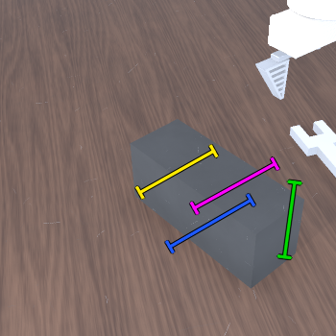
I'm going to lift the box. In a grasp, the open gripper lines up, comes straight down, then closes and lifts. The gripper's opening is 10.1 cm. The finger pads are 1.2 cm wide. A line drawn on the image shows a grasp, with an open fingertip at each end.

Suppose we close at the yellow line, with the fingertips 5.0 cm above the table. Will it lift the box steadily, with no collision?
Yes
